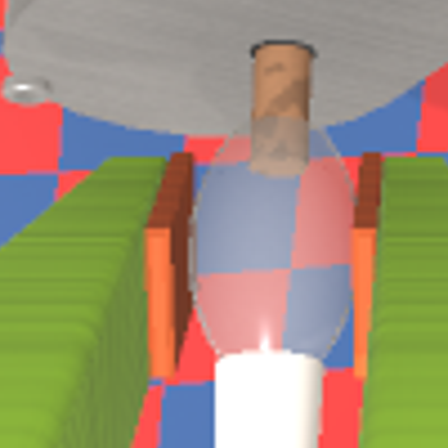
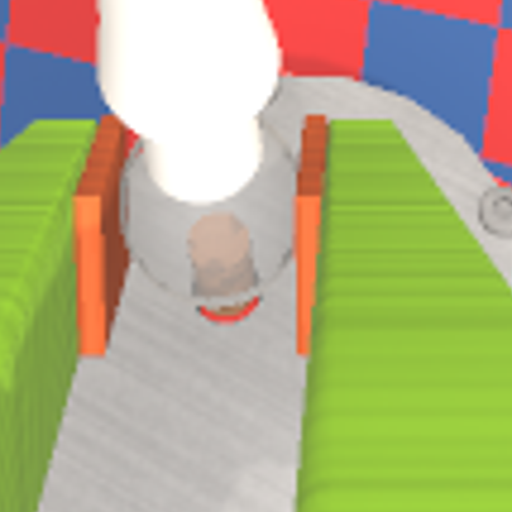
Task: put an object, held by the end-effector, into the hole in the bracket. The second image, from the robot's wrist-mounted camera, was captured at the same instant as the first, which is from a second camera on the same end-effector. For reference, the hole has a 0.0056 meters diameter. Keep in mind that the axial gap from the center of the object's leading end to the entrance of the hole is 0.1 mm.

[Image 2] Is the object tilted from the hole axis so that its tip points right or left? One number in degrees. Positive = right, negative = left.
0
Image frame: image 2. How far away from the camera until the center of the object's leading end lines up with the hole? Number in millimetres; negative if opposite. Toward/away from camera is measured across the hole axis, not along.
0.0
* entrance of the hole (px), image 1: [283, 53]
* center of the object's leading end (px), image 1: [283, 54]
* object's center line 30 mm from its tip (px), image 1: [268, 405]
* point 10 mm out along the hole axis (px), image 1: [278, 163]
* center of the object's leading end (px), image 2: [226, 289]
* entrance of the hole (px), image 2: [226, 290]
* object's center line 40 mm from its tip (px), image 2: [189, 64]
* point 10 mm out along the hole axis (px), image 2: [218, 241]
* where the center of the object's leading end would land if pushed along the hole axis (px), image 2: [226, 290]
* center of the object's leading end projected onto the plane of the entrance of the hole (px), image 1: [283, 53]
